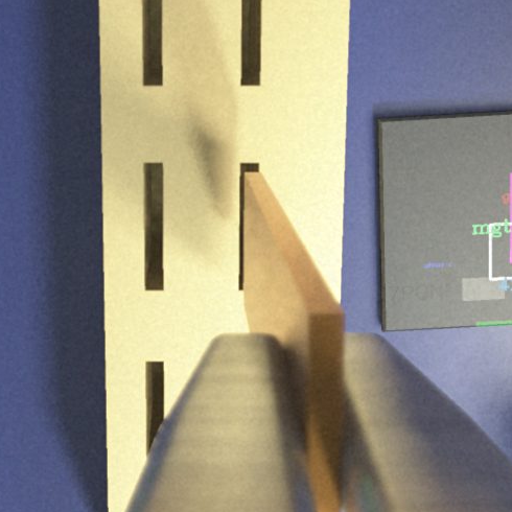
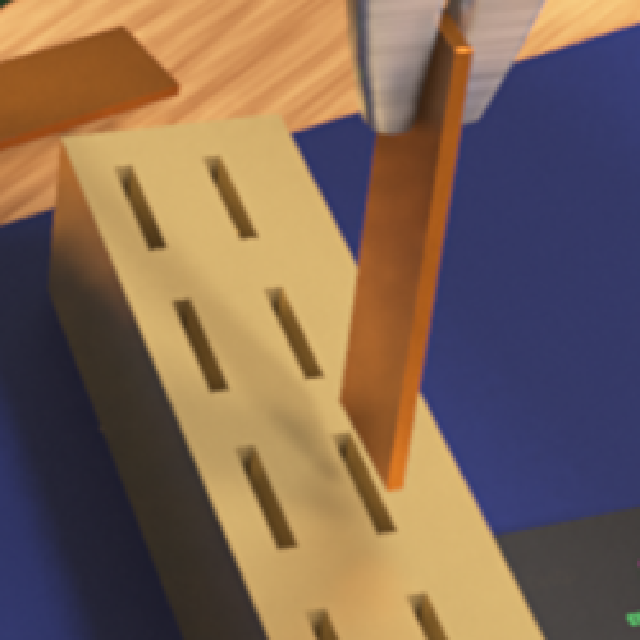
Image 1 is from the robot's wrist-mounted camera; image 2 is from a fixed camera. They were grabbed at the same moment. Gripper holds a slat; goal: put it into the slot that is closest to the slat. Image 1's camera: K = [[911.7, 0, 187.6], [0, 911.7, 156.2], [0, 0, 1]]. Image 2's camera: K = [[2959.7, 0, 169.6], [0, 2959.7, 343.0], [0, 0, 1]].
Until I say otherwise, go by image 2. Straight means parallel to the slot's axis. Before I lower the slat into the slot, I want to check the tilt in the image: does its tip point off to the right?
Yes

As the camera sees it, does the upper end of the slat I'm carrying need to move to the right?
Yes

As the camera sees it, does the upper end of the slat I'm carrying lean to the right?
No

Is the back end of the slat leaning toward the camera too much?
No
